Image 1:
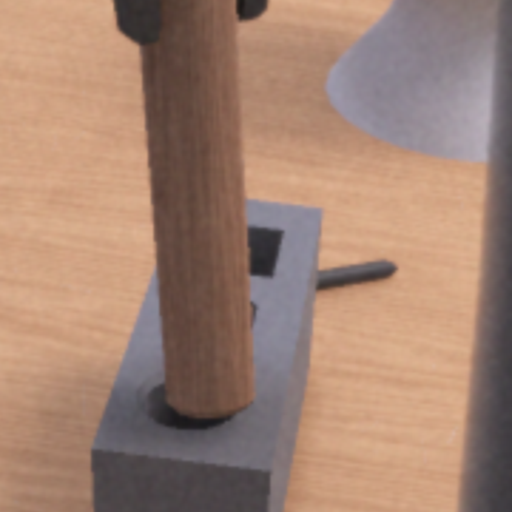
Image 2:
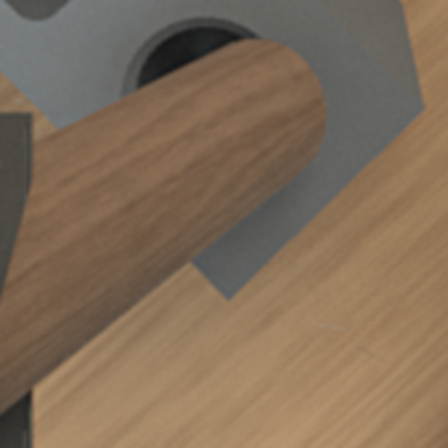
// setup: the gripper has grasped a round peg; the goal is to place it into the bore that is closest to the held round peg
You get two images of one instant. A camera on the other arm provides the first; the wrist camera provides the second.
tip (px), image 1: (211, 406)
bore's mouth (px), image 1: (189, 397)
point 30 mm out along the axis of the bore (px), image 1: (191, 284)
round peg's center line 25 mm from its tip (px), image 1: (204, 297)
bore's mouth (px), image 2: (205, 101)
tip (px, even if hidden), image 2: (263, 108)
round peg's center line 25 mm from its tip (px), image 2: (200, 148)
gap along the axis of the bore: 2.7 mm
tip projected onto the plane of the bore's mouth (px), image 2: (264, 101)
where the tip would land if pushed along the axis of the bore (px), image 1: (211, 416)
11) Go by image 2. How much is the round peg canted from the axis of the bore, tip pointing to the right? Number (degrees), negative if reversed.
18.3
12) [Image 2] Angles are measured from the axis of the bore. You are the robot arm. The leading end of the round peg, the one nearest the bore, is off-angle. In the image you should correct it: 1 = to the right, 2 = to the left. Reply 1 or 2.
2
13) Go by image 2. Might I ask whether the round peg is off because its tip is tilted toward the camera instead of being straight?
No
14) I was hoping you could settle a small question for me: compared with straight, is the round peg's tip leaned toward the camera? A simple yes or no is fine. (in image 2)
No
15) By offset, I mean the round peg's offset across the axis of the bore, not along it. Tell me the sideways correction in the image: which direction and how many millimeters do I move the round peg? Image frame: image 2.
Left, 8.5 mm
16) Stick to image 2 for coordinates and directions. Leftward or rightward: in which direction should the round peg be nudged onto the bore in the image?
Leftward
